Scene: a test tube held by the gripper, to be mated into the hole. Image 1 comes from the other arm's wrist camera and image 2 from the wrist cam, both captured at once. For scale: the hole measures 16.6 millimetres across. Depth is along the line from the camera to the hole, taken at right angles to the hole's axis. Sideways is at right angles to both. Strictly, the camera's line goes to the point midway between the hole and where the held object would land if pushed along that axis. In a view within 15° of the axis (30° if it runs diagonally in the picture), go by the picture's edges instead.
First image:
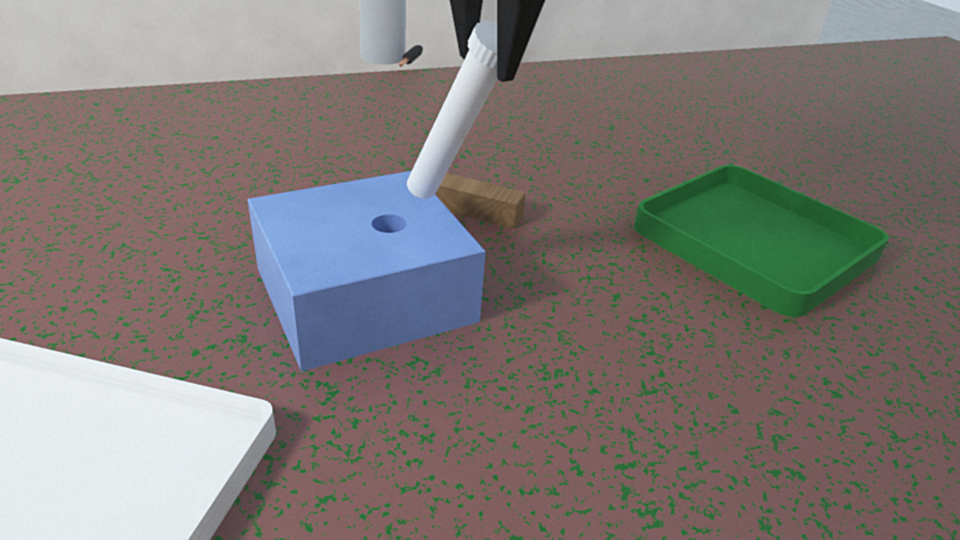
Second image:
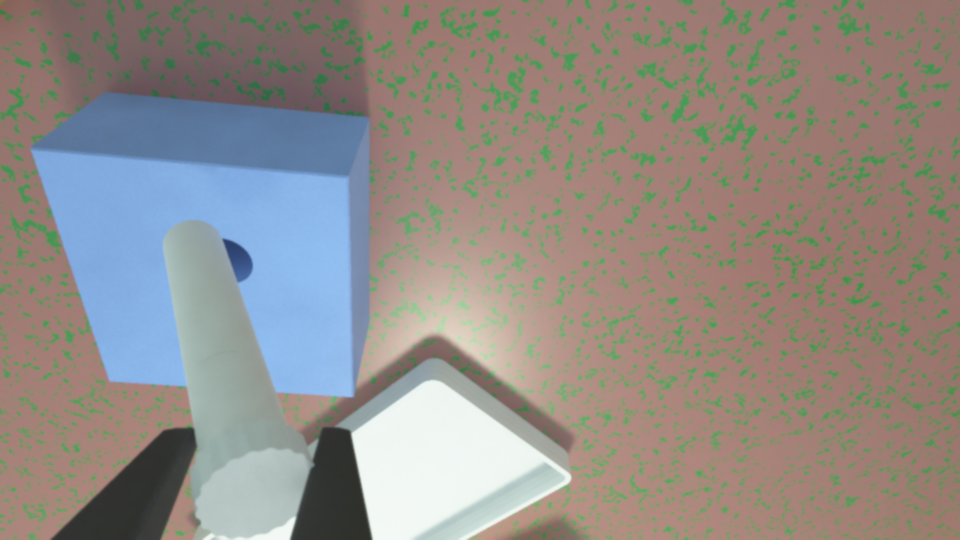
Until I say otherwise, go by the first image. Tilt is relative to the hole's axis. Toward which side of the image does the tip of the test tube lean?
Left
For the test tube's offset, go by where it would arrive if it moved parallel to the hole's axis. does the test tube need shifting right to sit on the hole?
no
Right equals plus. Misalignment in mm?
15 mm
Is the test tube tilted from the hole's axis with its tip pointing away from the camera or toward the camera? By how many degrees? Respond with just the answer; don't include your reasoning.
away, 22°
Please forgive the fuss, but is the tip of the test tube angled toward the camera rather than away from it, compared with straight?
No
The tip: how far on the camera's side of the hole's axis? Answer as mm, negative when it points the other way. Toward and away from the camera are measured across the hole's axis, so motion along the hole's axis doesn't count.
-7
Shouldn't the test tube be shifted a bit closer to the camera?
Yes
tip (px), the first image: [421, 187]
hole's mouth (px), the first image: [389, 223]
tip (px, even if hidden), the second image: [192, 243]
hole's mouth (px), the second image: [224, 261]
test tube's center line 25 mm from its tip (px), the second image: [204, 288]
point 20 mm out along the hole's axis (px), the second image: [200, 303]
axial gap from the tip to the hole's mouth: 15 mm
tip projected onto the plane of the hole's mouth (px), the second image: [212, 213]
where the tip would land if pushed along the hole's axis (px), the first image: [420, 215]
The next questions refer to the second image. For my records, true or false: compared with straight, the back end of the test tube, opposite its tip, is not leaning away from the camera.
True
